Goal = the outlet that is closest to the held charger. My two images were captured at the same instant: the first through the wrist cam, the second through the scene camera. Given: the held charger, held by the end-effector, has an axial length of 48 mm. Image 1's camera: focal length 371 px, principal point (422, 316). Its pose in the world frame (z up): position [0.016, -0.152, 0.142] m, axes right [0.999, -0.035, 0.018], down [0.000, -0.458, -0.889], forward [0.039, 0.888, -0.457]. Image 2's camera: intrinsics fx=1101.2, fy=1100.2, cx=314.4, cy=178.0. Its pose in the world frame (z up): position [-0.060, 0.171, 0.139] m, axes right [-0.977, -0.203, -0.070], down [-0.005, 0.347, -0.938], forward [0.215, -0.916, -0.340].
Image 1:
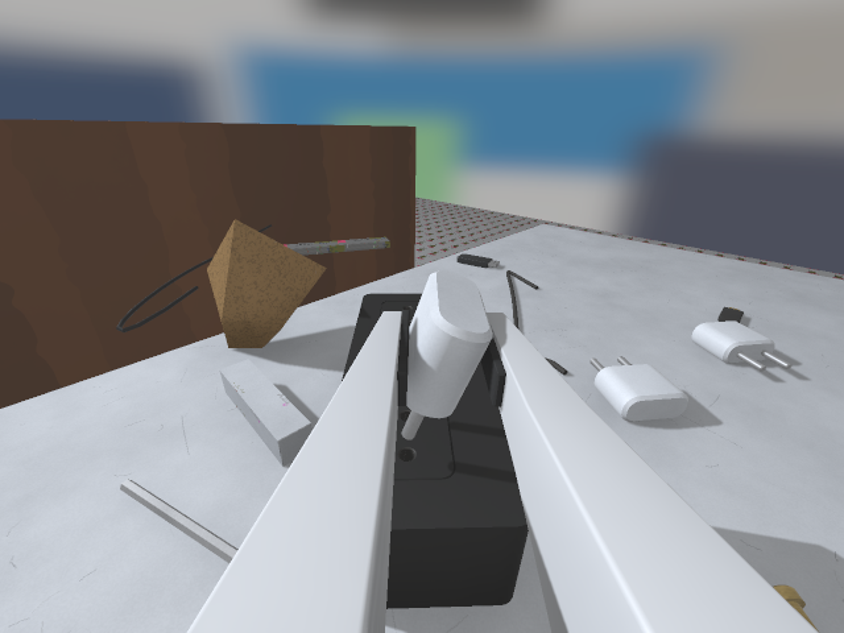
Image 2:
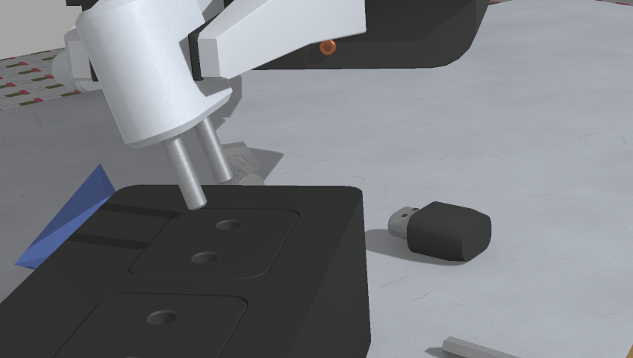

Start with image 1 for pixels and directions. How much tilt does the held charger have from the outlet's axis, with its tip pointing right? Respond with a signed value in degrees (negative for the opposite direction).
-18
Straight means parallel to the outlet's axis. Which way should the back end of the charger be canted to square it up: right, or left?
It should be canted left.
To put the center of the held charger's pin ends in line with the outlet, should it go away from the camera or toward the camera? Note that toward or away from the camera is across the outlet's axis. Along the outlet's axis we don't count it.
Away
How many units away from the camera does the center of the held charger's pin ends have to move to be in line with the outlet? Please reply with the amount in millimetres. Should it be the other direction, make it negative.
1.6
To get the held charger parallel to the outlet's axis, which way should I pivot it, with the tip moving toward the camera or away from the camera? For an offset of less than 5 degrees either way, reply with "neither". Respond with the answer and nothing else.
neither
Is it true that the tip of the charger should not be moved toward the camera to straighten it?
No
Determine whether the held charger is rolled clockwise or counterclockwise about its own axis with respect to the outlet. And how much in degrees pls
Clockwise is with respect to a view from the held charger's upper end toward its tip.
Clockwise, 1 degree
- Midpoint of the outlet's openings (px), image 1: (407, 433)
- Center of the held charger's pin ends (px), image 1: (408, 414)
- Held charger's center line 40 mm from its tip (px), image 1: (450, 320)
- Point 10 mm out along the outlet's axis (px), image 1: (407, 412)
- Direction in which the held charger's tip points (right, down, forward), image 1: [-0.33, 0.82, 0.48]
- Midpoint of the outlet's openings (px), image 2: (217, 240)
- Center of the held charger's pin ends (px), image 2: (212, 194)
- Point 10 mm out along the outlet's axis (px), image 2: (213, 199)
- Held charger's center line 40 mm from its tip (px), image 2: (145, 28)
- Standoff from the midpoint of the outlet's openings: 10.8 mm
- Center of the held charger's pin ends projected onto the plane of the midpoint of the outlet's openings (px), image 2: (217, 237)
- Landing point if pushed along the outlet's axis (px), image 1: (408, 437)
